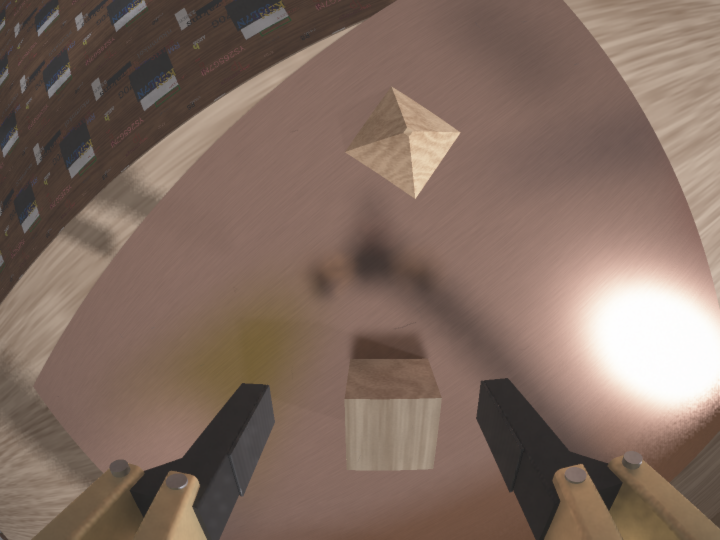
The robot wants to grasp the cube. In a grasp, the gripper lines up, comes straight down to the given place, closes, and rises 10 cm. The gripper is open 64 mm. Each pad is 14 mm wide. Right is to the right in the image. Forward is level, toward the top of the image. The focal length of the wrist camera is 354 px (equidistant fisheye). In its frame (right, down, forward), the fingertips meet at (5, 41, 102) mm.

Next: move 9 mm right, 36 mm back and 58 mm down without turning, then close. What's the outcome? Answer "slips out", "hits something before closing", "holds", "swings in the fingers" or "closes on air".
holds

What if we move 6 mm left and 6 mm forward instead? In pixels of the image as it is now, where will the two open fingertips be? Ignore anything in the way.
(252, 386) and (462, 384)

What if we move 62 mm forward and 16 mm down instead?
(274, 200) and (477, 195)
